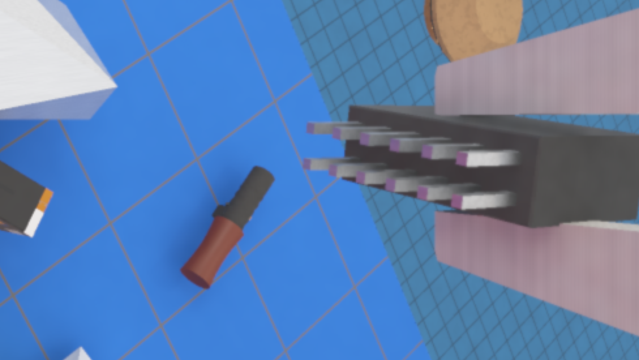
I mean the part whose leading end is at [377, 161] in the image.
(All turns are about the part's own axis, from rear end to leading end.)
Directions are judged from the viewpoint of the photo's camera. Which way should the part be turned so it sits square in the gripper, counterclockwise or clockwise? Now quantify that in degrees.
Counterclockwise, 8°
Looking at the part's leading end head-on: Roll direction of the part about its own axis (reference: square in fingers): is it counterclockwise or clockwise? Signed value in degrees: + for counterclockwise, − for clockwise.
-8
